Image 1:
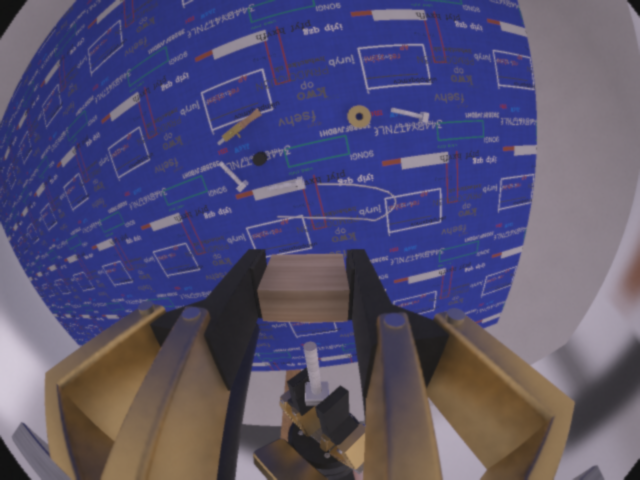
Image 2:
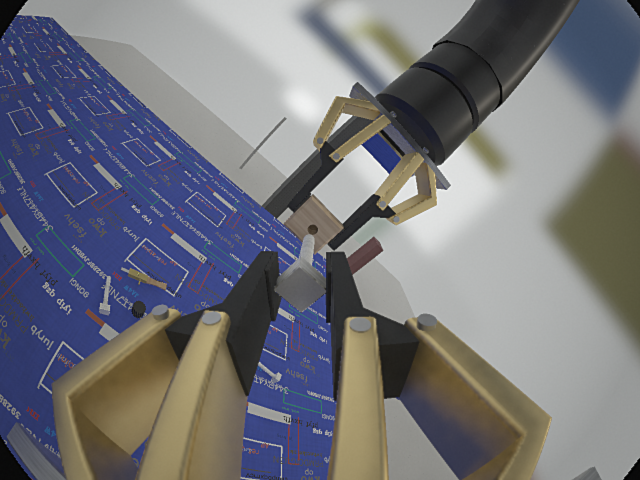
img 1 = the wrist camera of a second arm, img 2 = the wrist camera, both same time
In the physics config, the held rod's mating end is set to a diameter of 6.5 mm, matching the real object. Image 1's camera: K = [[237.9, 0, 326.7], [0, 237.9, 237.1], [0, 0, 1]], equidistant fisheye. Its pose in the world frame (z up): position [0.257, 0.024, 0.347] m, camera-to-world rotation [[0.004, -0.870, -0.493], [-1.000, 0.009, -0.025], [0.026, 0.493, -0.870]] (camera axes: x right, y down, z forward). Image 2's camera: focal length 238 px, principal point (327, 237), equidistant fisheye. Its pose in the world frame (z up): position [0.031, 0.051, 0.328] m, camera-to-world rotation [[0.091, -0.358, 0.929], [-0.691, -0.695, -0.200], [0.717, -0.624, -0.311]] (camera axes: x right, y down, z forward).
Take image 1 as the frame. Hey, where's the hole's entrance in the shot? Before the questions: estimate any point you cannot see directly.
(310, 300)
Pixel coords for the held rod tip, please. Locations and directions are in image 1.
(309, 346)
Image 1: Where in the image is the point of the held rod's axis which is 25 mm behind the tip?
(314, 373)
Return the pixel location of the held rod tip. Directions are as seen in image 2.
(309, 239)
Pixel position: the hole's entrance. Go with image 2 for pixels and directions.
(312, 229)
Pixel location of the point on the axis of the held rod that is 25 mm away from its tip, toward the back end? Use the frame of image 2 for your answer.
(305, 257)
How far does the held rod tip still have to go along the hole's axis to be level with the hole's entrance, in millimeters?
29.2 mm
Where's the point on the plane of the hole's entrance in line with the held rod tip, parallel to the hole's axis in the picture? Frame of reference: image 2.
(311, 228)
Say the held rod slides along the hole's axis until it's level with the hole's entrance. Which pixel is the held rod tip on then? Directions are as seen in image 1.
(307, 300)
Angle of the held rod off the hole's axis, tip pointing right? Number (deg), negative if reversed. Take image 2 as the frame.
0
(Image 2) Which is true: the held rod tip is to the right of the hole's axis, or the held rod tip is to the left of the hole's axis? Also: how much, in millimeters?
0.7 mm left
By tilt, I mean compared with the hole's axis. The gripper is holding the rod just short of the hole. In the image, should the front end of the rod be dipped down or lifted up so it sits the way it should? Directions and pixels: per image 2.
down
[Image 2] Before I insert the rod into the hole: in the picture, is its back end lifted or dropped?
Dropped
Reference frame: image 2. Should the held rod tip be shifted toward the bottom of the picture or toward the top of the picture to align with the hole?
down
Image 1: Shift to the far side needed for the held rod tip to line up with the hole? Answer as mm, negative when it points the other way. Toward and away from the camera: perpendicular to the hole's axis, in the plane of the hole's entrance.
0.2
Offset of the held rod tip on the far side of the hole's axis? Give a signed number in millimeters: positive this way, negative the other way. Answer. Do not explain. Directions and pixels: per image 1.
-0.2
